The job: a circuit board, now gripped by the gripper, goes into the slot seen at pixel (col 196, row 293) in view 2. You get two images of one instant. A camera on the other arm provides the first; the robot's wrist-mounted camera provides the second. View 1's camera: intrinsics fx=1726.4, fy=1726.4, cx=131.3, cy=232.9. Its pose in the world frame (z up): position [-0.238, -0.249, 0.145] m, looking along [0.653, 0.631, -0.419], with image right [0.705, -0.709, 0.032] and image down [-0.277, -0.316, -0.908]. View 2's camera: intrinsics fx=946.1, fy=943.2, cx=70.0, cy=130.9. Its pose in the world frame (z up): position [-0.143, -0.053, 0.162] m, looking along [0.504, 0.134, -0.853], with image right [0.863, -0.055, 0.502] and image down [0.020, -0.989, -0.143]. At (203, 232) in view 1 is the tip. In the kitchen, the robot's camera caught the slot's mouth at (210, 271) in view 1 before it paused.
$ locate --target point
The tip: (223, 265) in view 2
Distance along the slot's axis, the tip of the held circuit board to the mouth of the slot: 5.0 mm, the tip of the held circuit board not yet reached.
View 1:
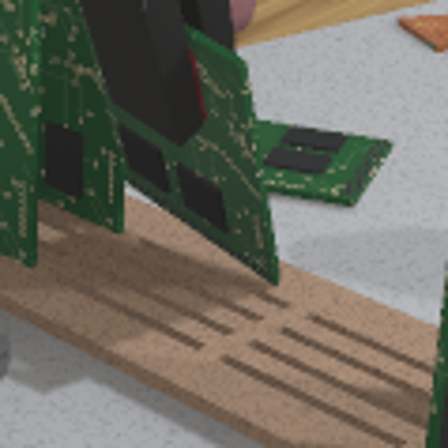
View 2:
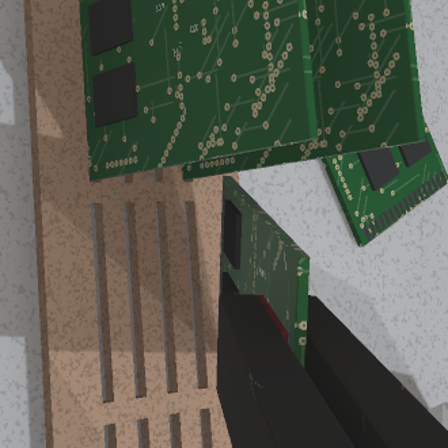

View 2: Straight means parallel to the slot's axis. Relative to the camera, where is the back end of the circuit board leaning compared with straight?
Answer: Toward the camera
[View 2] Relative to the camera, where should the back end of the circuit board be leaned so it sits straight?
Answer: Away from the camera
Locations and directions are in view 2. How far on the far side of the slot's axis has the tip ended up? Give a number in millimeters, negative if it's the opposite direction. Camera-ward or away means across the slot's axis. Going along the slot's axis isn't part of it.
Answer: 3.3
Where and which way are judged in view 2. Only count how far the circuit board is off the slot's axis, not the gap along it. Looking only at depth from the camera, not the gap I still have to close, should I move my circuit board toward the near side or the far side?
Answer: Toward the near side.
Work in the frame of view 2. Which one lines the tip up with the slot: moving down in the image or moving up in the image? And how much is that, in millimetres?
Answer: 5.6 mm down
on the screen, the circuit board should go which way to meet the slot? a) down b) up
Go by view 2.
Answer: a
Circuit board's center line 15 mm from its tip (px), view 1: (193, 187)
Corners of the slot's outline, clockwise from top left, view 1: (132, 241), (141, 237), (293, 304), (284, 309)
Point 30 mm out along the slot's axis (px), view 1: (218, 119)
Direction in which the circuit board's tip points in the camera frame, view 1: [0.15, 0.53, 0.83]
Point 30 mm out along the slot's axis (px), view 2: (300, 294)
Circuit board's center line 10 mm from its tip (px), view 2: (231, 278)
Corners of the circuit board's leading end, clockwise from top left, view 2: (222, 175), (230, 175), (224, 353), (216, 353)
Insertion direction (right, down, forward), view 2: [-0.50, 0.14, 0.85]
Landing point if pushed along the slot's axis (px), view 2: (208, 265)
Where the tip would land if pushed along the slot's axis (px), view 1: (201, 256)
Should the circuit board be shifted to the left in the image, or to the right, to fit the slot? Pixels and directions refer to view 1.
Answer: It should be shifted to the right.
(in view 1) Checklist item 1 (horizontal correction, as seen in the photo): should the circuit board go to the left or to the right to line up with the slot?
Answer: Right
